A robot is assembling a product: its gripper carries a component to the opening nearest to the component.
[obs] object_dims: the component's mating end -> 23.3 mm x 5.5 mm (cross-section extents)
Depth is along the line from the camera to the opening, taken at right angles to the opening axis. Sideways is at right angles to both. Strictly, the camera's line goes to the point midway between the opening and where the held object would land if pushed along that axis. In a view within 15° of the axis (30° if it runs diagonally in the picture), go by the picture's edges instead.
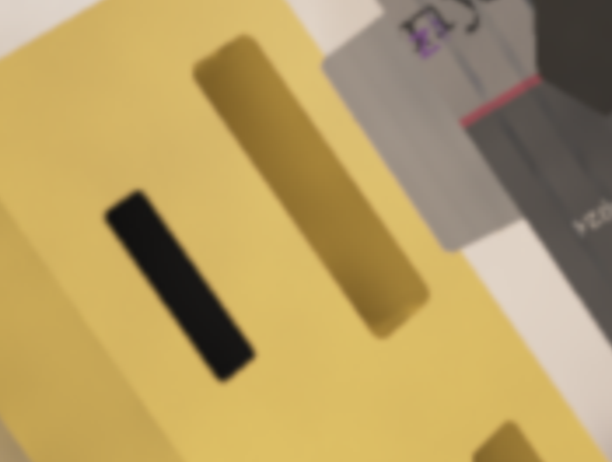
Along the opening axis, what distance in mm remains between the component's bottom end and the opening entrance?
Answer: 42.2 mm

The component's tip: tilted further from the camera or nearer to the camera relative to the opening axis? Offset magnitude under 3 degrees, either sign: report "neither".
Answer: Further

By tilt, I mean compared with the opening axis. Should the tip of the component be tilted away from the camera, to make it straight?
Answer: No

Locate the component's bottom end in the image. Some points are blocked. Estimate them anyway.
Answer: (398, 148)

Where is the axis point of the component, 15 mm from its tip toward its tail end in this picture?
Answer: (492, 90)

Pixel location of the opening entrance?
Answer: (180, 285)

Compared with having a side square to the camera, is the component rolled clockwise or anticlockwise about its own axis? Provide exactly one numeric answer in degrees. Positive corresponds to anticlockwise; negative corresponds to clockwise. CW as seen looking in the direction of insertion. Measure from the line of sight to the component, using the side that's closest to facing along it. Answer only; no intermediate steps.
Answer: 3

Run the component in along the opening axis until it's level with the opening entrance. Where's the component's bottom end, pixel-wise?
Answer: (168, 291)

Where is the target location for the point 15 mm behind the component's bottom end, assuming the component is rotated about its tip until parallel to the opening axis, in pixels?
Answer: (506, 81)

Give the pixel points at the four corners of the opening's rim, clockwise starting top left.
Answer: (98, 214), (140, 185), (259, 355), (220, 387)

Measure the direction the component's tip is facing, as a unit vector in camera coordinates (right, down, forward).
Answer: [-0.34, 0.23, 0.91]

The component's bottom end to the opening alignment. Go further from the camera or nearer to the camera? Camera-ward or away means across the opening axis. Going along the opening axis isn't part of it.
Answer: Further

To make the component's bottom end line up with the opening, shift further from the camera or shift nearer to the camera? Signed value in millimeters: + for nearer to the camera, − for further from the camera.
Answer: -2.1
